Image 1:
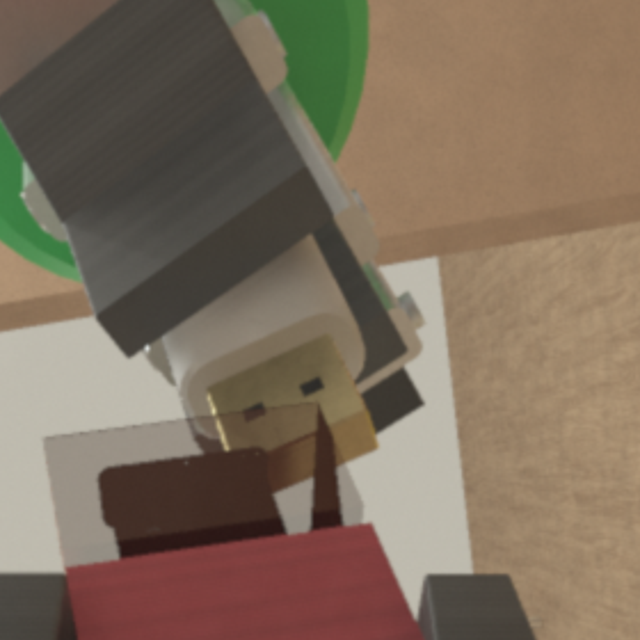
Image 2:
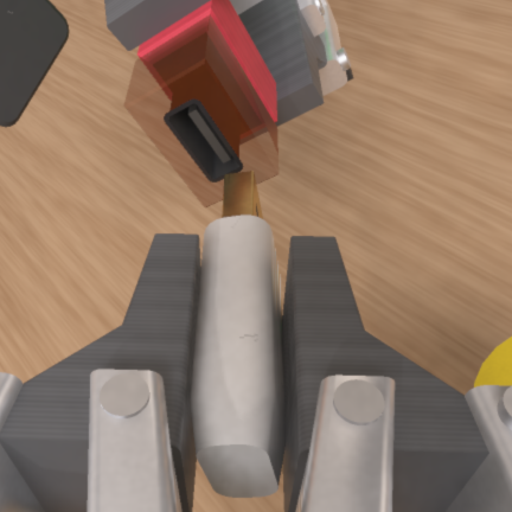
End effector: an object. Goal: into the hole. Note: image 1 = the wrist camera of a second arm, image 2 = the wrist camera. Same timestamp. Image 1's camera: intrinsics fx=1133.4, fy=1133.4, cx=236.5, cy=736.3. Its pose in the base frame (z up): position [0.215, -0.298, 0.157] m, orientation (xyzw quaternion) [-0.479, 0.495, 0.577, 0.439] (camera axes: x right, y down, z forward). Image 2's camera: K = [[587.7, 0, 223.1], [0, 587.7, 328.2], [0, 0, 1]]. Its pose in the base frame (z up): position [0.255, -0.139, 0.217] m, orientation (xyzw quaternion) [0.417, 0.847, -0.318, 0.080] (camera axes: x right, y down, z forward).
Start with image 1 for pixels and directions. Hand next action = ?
Turn the object 20° counterclockwise, as seen from its tail end. Move the object 10.2 mm left and 3.8 mm to the near side. Then guide it straight in.
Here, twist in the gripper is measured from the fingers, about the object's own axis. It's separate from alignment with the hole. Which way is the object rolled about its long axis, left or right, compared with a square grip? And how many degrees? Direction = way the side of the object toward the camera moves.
right, 11°
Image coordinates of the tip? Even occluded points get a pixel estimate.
(307,459)
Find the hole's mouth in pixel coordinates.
(184,488)
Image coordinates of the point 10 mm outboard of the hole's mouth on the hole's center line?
(163,415)
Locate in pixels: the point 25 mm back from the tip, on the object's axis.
(243,302)
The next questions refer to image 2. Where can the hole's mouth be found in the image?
(204,143)
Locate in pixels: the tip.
(245,202)
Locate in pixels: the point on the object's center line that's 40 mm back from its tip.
(240,434)
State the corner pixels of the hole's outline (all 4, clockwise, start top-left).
(166,117), (195,102), (240,167), (213,179)
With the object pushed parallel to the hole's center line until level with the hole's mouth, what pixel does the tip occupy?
(245,192)
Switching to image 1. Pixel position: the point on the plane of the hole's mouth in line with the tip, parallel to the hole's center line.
(314,478)
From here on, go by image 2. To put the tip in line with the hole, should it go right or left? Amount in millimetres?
left, 6.7 mm
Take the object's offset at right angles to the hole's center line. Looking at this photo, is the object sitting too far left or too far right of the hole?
It's sitting too far right.
